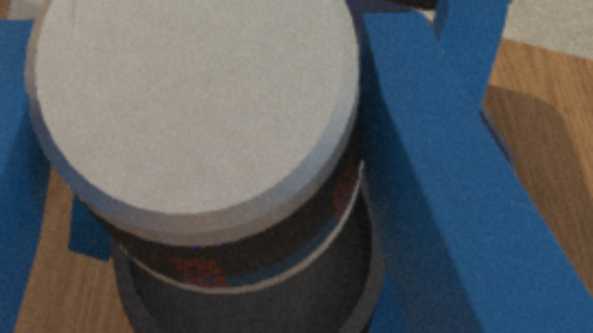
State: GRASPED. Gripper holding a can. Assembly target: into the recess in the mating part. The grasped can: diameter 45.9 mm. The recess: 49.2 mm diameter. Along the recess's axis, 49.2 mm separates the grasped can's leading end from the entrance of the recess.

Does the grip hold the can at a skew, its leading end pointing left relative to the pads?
no
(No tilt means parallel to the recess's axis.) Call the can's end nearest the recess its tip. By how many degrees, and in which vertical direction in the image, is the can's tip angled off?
2.2° down
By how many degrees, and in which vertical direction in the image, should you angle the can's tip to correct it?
2.2° up
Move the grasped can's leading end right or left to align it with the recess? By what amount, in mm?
right, 3.7 mm
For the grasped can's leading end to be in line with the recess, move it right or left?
right
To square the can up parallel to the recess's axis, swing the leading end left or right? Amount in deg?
left, 5.1 deg
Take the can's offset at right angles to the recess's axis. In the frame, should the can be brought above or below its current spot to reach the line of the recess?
Below
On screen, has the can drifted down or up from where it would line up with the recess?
Up
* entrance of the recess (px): (248, 233)
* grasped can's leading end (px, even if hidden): (224, 150)
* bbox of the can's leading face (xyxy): [101, 32, 349, 281]
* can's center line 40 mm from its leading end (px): (193, 72)
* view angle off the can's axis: 16.3 deg
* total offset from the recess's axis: 6.2 mm
